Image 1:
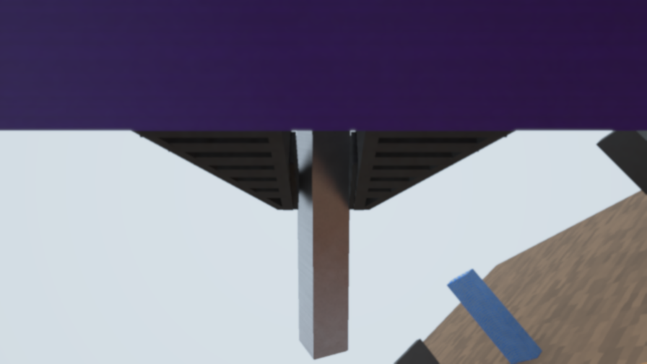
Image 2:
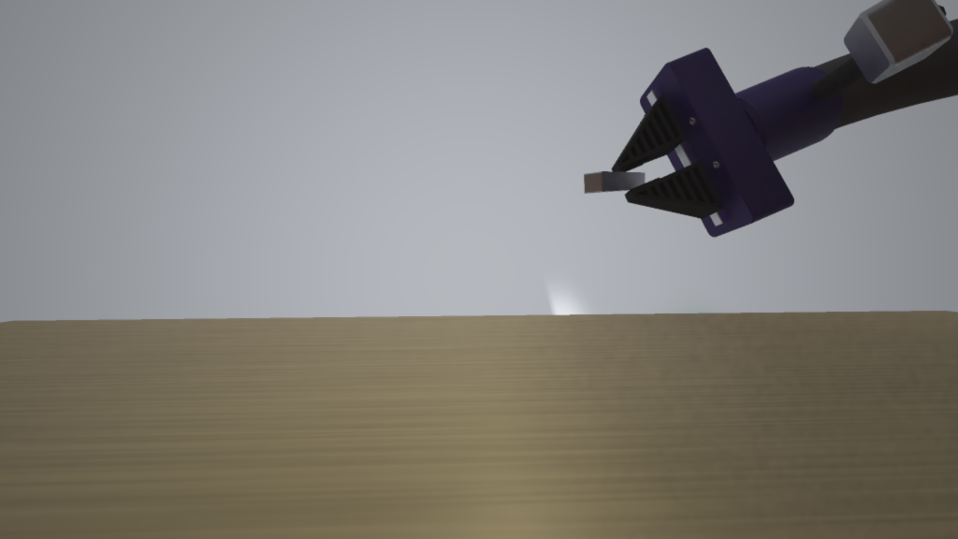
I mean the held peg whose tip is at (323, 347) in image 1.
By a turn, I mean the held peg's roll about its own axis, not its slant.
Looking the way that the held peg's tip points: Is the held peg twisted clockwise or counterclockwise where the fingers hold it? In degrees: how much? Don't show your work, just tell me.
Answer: 24.7° counterclockwise
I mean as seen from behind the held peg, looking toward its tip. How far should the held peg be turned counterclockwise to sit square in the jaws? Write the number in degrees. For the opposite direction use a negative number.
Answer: -24.7
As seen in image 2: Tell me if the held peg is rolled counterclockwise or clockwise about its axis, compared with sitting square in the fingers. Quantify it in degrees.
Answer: 24.7° clockwise
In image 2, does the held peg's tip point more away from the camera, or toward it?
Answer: toward
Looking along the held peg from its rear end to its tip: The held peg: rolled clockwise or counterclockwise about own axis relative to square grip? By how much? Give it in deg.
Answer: 24.7° counterclockwise
